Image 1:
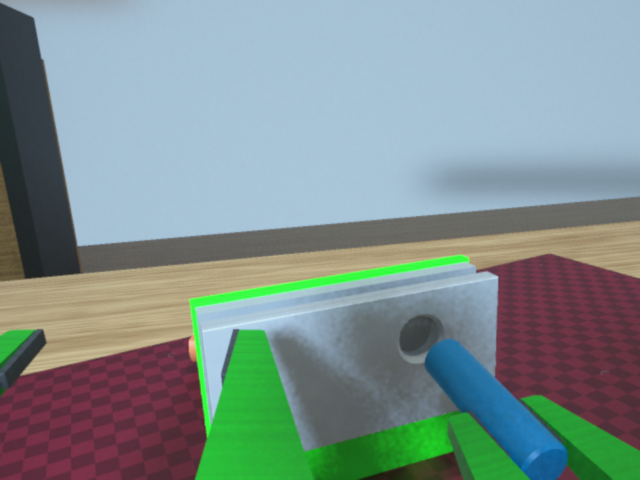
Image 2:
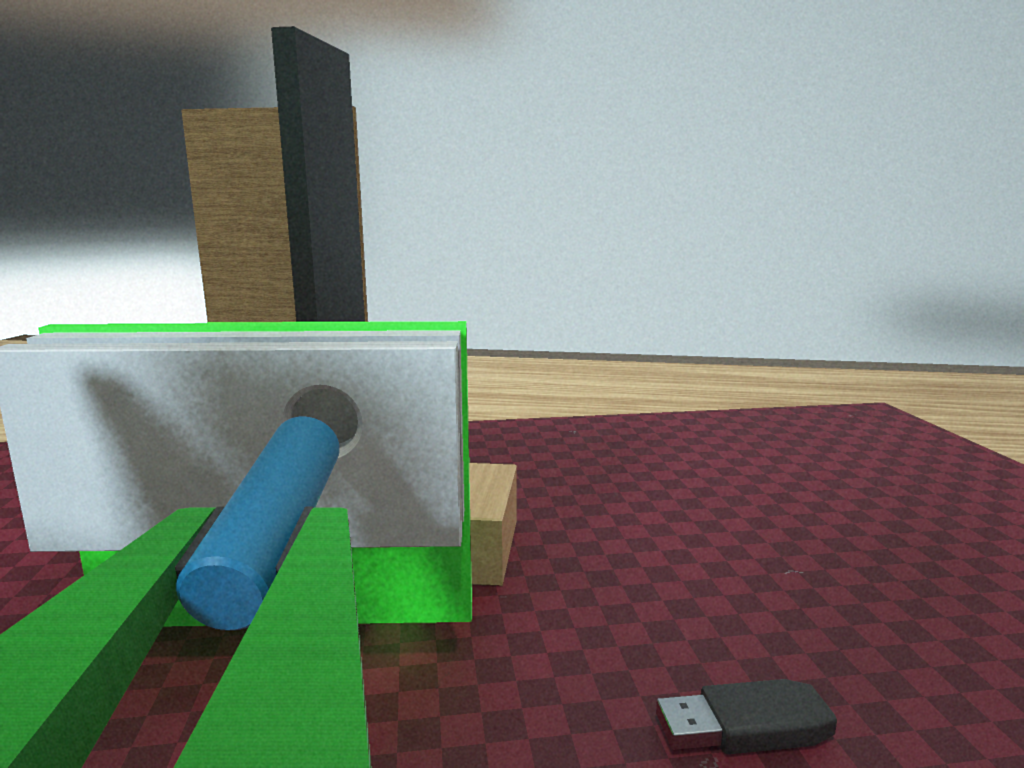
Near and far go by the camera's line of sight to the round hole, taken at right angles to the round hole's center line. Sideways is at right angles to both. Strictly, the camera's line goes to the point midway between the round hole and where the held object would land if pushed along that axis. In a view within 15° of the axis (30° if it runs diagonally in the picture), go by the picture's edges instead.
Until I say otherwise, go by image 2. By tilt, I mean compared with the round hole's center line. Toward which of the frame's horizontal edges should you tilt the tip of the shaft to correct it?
Toward the bottom edge

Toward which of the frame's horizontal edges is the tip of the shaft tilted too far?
Toward the top edge

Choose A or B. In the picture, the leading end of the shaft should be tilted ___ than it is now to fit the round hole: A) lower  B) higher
A
